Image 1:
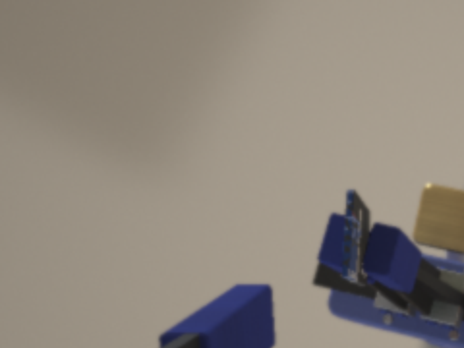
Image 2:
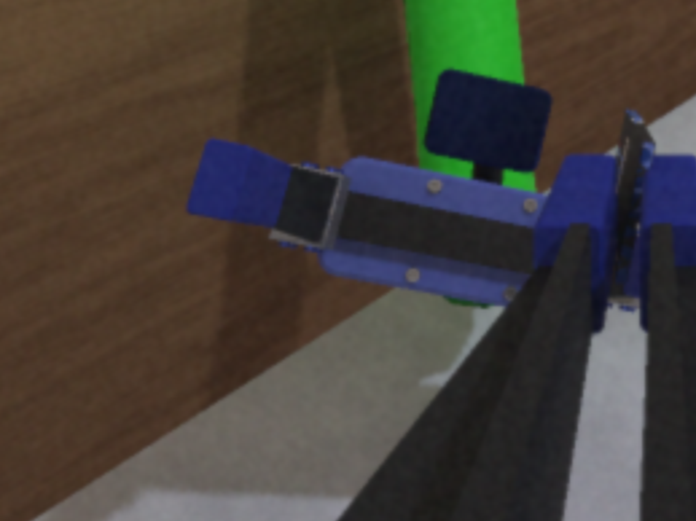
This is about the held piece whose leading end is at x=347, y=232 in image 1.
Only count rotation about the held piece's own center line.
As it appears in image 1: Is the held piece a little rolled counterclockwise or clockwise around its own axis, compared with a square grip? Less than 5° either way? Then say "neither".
counterclockwise
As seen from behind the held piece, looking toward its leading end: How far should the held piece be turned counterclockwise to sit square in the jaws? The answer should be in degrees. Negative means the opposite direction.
12
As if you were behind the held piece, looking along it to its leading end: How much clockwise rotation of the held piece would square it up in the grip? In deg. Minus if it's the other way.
-12
